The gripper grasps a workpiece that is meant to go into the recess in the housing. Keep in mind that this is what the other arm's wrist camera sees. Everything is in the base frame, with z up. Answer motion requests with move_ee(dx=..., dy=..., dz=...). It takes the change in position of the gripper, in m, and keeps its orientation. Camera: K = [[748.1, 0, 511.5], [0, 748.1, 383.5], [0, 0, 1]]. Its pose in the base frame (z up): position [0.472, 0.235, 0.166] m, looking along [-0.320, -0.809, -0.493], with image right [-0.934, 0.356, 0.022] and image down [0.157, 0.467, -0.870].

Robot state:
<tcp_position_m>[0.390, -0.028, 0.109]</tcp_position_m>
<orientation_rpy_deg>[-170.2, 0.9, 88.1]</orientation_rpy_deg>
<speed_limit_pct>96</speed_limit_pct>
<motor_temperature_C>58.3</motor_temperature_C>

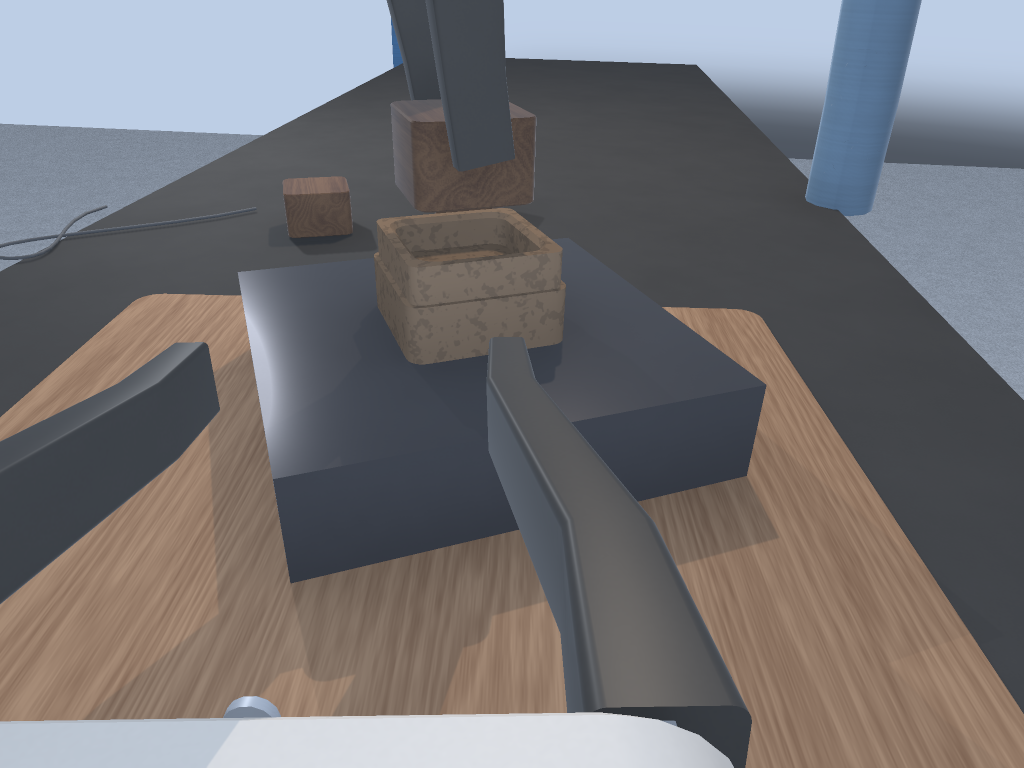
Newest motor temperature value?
58.3 C

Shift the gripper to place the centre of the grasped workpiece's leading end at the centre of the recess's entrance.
move_ee(dx=-0.001, dy=0.000, dz=-0.016)
